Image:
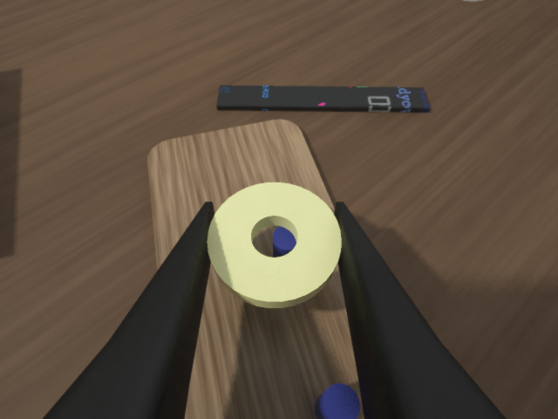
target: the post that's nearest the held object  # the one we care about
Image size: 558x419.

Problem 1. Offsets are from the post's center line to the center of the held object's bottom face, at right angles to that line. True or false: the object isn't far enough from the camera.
True

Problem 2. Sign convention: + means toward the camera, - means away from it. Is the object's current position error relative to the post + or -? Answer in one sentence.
The error is +.

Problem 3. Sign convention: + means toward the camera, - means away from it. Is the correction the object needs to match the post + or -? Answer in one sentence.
The correction is -.

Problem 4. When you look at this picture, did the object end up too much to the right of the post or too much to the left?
left
